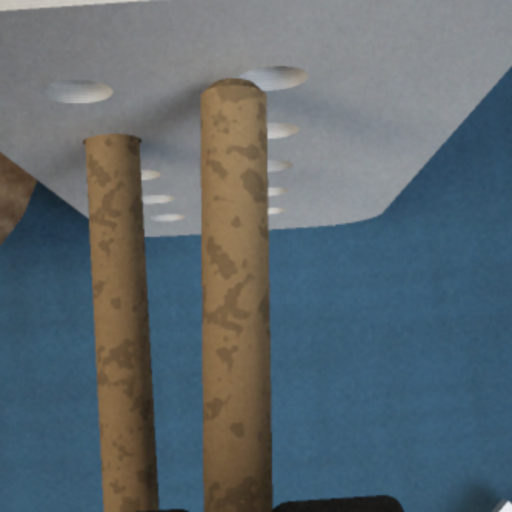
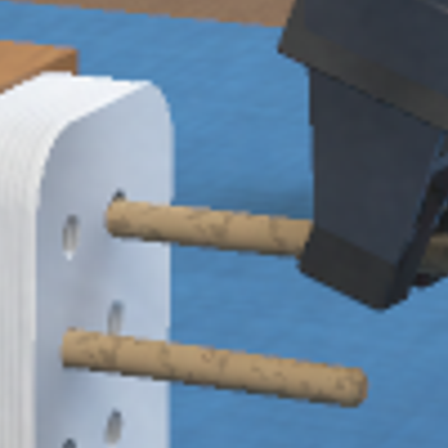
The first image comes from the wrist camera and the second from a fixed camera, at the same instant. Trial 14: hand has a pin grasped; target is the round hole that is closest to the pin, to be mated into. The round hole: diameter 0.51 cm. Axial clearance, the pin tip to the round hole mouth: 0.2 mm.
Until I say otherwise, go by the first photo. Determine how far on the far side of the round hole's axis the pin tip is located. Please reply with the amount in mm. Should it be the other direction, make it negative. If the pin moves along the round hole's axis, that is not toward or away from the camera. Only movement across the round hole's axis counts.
0.2
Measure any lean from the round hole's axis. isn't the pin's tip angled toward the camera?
no
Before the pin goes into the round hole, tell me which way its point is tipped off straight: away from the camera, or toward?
Away
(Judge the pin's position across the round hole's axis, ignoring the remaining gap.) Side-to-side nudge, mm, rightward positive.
2.8 mm
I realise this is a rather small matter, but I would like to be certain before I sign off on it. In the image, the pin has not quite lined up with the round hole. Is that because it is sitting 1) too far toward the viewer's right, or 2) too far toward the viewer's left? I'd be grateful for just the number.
2
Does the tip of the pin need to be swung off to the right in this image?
No.
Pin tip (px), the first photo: (233, 86)
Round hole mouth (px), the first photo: (272, 78)
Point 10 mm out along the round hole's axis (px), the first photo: (281, 219)
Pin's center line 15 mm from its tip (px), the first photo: (235, 296)
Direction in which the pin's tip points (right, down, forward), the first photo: [-0.01, -1.00, 0.09]
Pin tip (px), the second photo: (110, 217)
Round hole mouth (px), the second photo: (117, 210)
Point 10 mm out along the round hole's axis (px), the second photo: (192, 219)
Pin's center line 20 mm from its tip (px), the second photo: (259, 234)
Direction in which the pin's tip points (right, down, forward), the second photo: [-0.88, -0.06, 0.48]
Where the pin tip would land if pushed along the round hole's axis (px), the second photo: (108, 217)
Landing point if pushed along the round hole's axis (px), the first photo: (233, 82)
